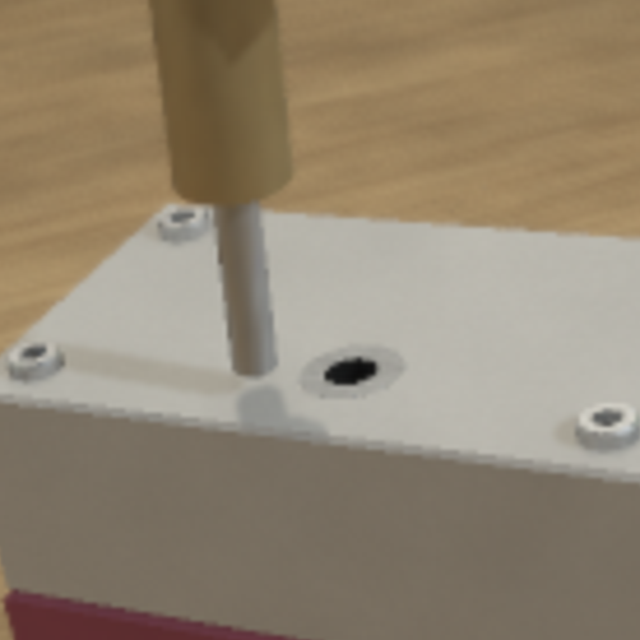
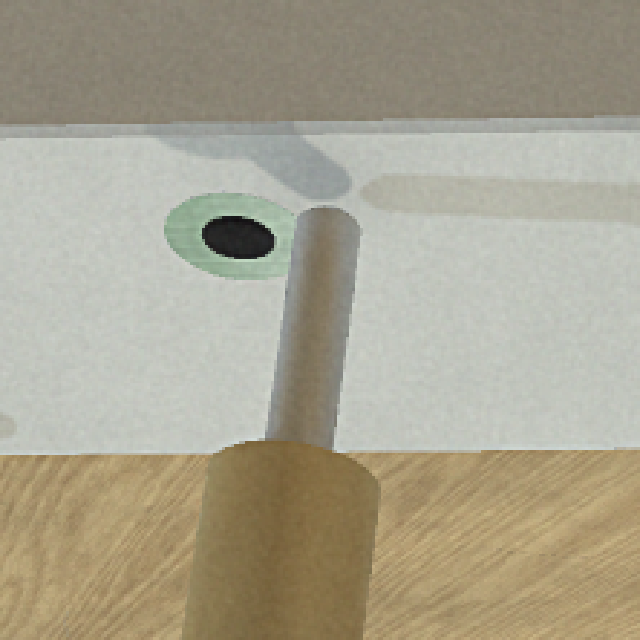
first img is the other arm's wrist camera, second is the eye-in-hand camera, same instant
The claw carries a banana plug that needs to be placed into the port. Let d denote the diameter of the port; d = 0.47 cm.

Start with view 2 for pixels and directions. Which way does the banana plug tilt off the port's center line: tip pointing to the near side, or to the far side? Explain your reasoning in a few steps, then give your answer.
If it were straight, the banana plug would be seen about 54° from end-on
It's seen about 56° from end-on
Its tail end leans 56 - 54 = 2° to the far side, so its tip points to the near side
Answer: near side
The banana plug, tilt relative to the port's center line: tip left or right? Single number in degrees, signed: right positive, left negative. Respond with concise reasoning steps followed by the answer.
Tip at (329, 218)
20 mm back along its center line: (290, 512)
If it were straight, that would be at (310, 509)
The difference has a component of 19.7 px left
At about 17.66 px/mm, that's 19.7 / 17.66 = 1.1 mm
Its tail end leans asin(1.1 / 20) = 3° that way, so its tip points right
Answer: 3
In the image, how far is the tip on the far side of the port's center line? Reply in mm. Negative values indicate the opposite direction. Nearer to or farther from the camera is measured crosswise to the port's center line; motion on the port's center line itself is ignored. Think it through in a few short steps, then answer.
View 2: tip at (329, 218), port at (238, 237)
View 1: tip at (255, 370), port at (351, 372)
Let g be the gap along the axis, d the offset away from view 2's camera, and s the offset to the right in view 2
s ≈ 5.5 mm
In view 2 it looks -1.8 mm out along the axis: 0.82 g + 0.57 d - 0.01 s = -1.8
In view 1 it looks -8.1 mm across the axis (right is positive): 0.71 d - 0.71 s = -8.1
Solving: g = 2.0 mm, d = -5.9 mm
Answer: -5.9
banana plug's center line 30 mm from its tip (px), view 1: (217, 41)
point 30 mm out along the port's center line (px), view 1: (295, 46)
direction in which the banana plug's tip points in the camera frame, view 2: [0.06, -0.94, 0.35]
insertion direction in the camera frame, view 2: [0.00, -0.93, 0.37]
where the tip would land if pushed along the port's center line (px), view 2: (331, 191)
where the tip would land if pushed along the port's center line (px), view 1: (259, 390)
